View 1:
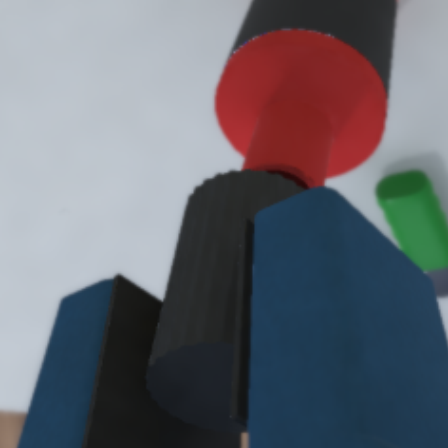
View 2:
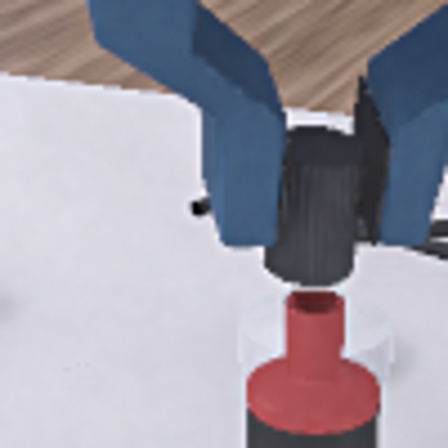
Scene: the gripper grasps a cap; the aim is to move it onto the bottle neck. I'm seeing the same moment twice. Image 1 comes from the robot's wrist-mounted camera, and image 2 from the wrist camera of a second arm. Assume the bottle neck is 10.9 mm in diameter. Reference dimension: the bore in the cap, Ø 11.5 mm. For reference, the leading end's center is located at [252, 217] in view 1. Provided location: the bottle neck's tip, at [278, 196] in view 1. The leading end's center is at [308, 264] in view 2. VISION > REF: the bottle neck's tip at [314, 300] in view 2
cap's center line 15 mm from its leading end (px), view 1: [237, 329]
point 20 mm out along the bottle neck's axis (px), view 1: [244, 331]
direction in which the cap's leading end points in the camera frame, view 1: [0.07, -0.60, 0.80]
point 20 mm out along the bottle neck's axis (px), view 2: [316, 189]
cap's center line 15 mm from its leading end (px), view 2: [315, 183]
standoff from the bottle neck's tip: 6 mm
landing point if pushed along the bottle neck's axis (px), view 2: [307, 294]
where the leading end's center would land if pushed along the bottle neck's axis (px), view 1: [262, 184]
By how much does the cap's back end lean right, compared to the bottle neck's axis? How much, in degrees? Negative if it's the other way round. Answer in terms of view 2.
4
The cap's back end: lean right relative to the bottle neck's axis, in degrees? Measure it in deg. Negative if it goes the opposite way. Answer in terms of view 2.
4
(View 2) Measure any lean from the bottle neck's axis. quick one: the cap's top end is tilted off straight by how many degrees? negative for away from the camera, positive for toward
+5°
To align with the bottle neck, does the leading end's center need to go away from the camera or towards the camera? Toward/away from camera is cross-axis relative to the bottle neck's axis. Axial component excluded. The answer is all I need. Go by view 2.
towards
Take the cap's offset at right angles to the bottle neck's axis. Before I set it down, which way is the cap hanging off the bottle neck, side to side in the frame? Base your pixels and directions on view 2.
Left
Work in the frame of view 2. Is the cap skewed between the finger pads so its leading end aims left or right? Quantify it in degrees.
0°
